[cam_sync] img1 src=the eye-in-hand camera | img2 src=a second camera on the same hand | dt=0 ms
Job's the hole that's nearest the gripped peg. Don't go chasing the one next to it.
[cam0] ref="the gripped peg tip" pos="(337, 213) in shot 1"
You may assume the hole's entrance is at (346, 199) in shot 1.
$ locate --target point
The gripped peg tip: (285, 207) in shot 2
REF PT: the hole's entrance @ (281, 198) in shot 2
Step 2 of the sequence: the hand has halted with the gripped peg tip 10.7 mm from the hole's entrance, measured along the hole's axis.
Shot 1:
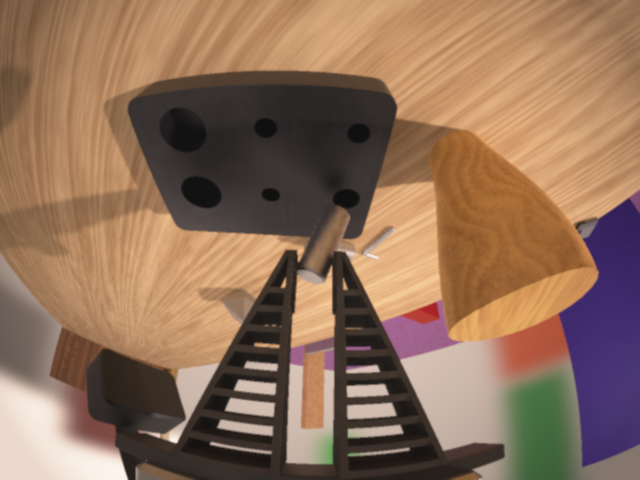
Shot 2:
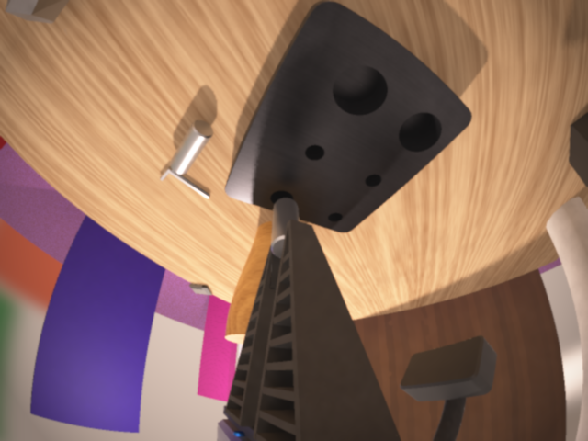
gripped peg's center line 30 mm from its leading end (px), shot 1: (314, 266)
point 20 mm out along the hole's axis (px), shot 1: (348, 229)
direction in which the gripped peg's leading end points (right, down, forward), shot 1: [0.35, -0.80, 0.49]
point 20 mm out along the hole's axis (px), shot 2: (280, 226)
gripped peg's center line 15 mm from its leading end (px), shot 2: (285, 222)
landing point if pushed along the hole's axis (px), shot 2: (286, 193)
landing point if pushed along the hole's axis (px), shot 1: (336, 197)
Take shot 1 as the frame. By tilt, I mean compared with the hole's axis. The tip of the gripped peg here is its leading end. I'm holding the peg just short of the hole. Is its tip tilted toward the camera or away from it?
Toward the camera.
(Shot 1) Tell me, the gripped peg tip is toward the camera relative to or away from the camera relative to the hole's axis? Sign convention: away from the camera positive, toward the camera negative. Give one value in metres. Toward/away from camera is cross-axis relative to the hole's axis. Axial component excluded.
-0.0014
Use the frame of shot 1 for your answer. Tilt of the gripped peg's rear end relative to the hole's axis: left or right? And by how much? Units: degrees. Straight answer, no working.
left, 20°
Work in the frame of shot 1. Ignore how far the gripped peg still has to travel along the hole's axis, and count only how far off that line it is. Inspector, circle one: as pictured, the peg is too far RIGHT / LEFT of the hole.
Left
